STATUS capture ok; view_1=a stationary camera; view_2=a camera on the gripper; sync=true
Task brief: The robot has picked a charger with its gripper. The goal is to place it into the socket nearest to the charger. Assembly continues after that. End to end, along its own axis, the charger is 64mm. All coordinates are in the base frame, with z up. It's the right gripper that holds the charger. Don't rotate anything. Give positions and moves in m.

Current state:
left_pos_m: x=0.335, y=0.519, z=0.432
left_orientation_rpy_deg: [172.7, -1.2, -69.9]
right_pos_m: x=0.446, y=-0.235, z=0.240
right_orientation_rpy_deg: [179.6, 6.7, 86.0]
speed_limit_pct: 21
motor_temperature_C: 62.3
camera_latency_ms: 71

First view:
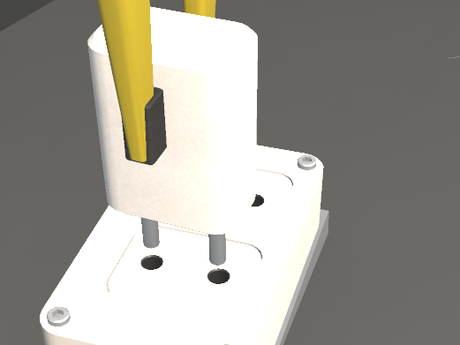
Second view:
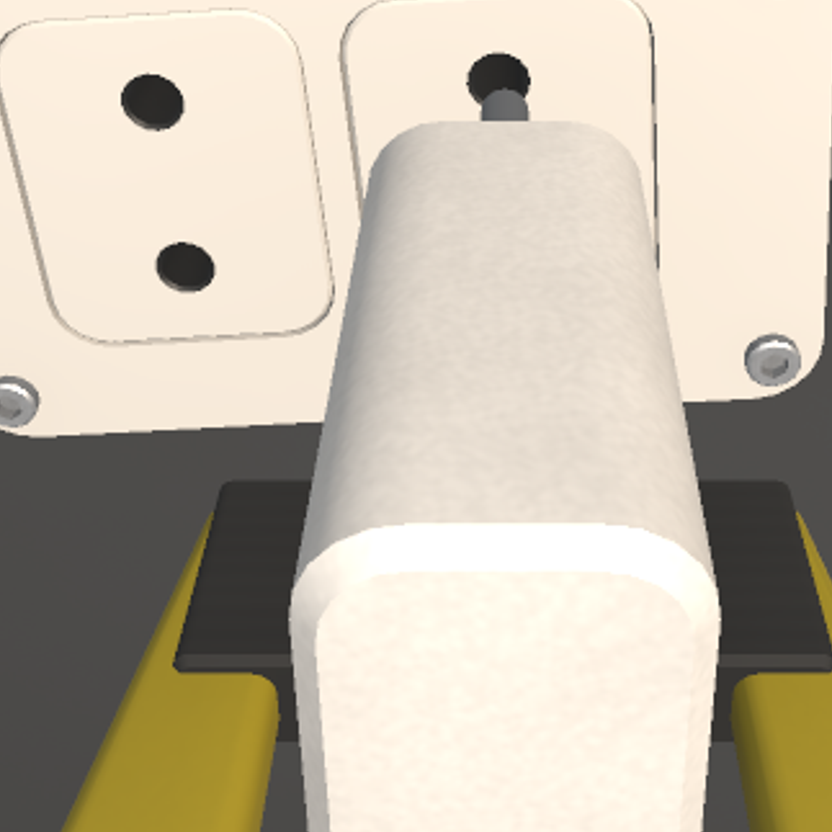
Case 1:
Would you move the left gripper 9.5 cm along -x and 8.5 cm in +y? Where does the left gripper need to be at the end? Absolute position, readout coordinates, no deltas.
x=0.240, y=0.604, z=0.432
